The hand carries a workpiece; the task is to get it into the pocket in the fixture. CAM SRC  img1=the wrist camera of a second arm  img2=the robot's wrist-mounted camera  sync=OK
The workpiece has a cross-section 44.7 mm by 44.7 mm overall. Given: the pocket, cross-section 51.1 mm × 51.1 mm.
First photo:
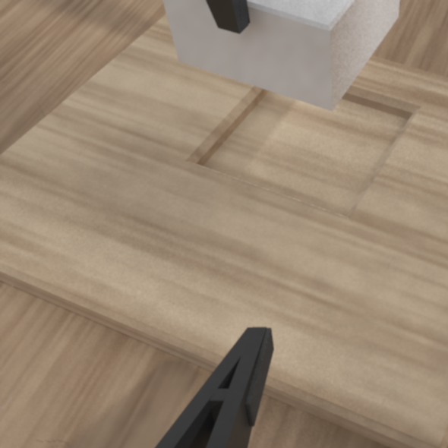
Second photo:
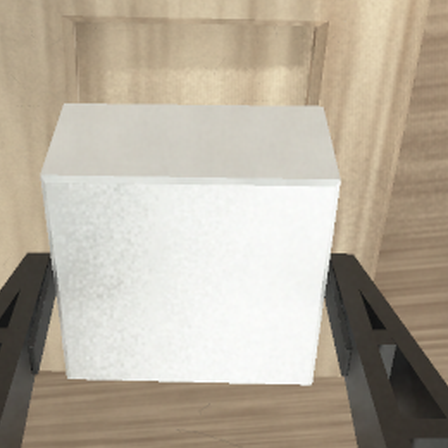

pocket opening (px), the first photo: [308, 132]
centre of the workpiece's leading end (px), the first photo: [293, 40]
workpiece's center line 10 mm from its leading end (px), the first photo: [291, 7]
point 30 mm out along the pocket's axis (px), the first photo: [300, 48]
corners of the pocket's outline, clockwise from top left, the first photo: [277, 67], [413, 108], [346, 211], [194, 158]
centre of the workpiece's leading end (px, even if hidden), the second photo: [192, 207]
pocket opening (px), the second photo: [191, 136]
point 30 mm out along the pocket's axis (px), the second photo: [192, 211]
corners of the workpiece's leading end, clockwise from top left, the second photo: [69, 105], [317, 108], [296, 294], [87, 290]
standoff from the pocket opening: 31.7 mm
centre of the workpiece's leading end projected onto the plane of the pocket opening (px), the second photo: [192, 128]
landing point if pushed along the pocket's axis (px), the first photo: [303, 130]
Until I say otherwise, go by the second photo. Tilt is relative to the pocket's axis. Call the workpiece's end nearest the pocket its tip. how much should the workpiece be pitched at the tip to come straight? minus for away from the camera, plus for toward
-2°
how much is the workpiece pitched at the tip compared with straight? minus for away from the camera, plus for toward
+2°
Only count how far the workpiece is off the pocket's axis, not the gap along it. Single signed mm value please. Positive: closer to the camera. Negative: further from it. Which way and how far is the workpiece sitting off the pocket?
2.0
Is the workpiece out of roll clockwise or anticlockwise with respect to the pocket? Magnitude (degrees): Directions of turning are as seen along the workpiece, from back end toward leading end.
1° anticlockwise
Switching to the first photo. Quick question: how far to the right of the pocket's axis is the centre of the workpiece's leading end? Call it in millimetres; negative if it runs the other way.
-1.7
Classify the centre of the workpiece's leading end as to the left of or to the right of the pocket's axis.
left
